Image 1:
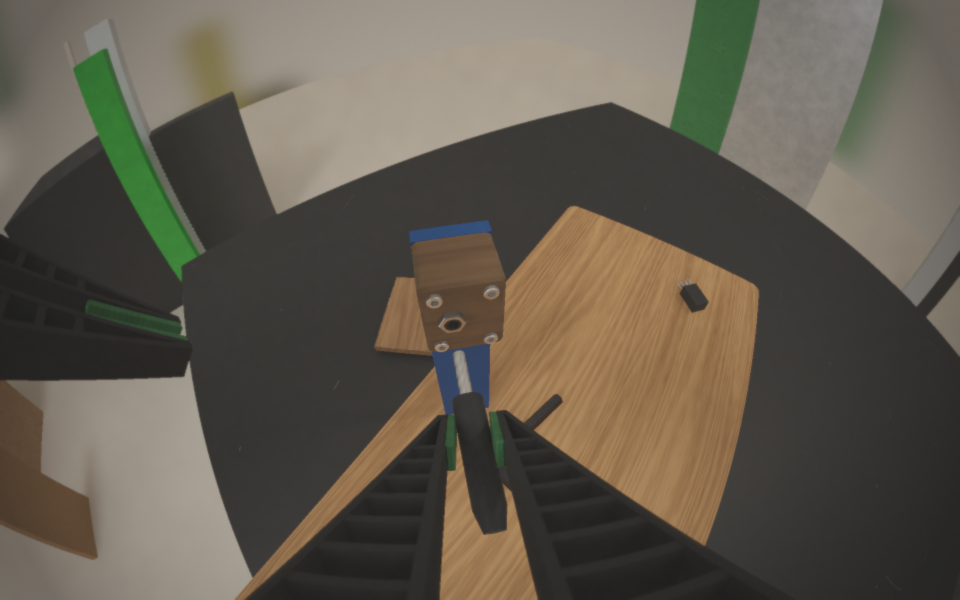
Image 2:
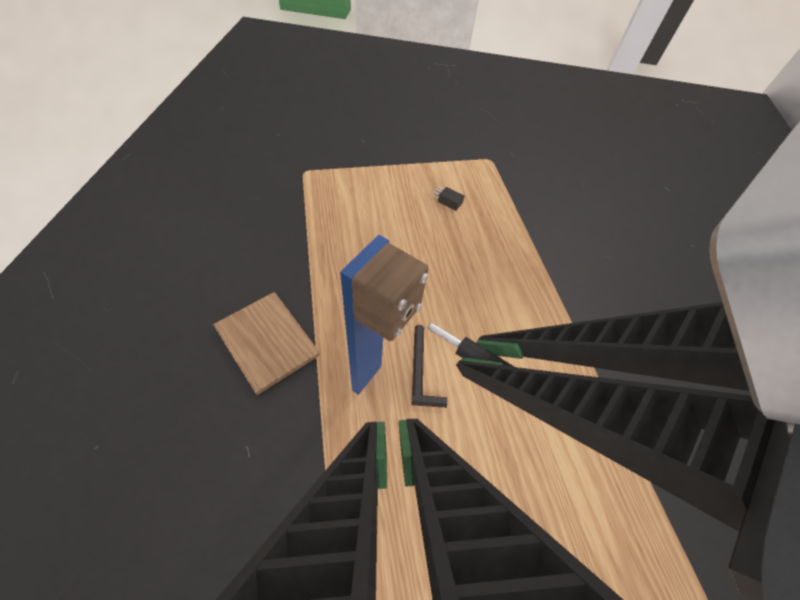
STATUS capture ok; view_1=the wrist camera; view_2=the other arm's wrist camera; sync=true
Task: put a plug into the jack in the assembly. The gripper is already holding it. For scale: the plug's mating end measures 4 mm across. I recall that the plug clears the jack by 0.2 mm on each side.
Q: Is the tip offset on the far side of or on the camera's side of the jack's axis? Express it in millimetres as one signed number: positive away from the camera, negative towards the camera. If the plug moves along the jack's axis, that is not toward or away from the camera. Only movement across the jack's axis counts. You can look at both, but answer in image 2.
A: 0.0
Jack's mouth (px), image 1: (452, 325)
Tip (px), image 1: (458, 352)
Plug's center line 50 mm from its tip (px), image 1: (487, 498)
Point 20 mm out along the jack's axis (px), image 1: (462, 373)
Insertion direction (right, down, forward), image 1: [-0.19, -0.74, 0.65]
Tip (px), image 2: (429, 325)
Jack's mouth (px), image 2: (409, 313)
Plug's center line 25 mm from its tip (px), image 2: (473, 353)
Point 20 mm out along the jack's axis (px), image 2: (443, 334)
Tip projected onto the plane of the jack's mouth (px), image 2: (409, 313)
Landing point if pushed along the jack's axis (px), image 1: (453, 325)
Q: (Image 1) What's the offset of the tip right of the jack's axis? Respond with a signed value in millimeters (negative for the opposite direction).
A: 0.0
